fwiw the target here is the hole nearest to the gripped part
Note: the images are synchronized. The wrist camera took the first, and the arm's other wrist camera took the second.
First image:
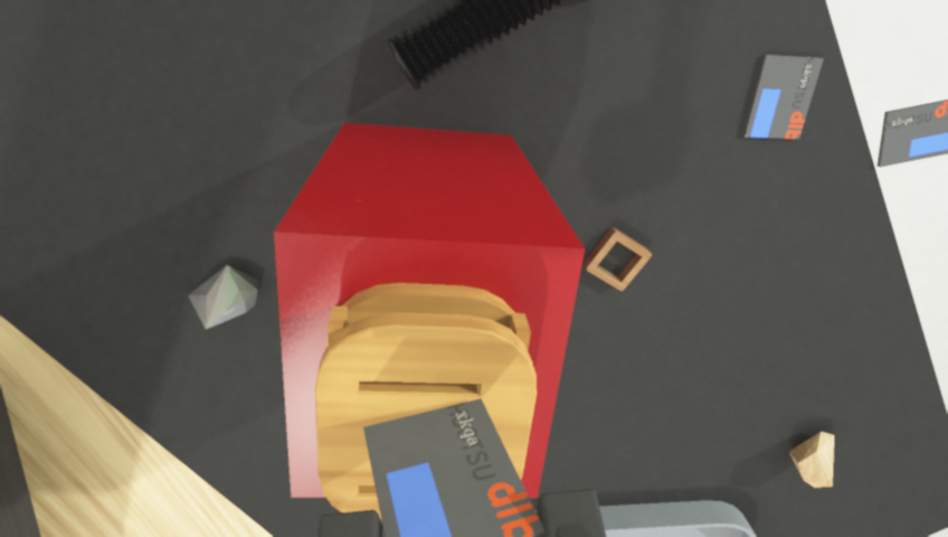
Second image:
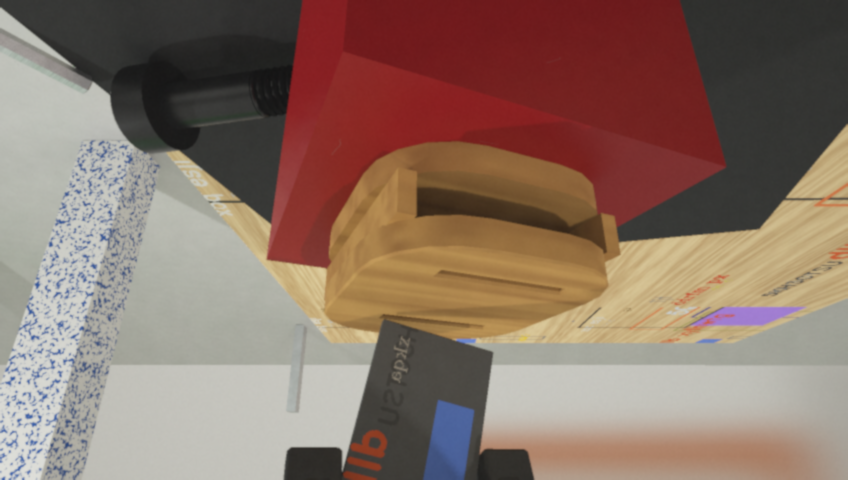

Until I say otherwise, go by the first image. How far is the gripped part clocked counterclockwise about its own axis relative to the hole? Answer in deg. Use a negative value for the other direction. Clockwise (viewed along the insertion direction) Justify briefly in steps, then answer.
Across its leading end, its midline runs from [363, 430] to [481, 401]
Matched to the hole, that would run from [363, 424] to [480, 407]
So it's rolled about 8° counterclockwise
Final answer: 8

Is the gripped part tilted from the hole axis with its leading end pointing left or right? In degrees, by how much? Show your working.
Leading end at [423, 415]
20 mm back along its center line: [451, 496]
If it were straight, that would be at [424, 495]
The difference has a component of 27.3 px right
At about 5.95 px/mm, that's 27.3 / 5.95 = 4.6 mm
Its tail end leans asin(4.6 / 20) = 13° that way, so its leading end points left
Final answer: left, 13°

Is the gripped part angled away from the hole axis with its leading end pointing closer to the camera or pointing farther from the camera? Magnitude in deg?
closer, 3°

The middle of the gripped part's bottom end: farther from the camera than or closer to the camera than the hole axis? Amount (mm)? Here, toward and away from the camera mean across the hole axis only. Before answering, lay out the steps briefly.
The first image: leading end at [423, 415], hole at [419, 389]
The second image: leading end at [438, 336], hole at [436, 322]
Let g be the gap along the axis, d the offset away from the first image's camera, and s the offset to the right in the first image
s ≈ 1.0 mm
In the first image it looks 5.1 mm out along the axis: 0.61 g + 0.79 d - 0.01 s = 5.1
In the second image it looks 2.9 mm out along the axis: 0.97 g - 0.23 d - 0.09 s = 2.9
Solving: g = 3.9 mm, d = 3.5 mm
Final answer: farther, 3.5 mm
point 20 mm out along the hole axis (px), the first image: [418, 462]
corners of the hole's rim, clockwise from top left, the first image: [358, 382], [479, 385], [478, 395], [358, 392]
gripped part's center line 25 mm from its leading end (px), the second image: [412, 465]
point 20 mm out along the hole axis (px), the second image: [437, 420]
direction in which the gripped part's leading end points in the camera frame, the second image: [0.20, -0.84, 0.51]
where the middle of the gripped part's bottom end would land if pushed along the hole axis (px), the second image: [438, 318]
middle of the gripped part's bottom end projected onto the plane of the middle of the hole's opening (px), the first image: [423, 402]
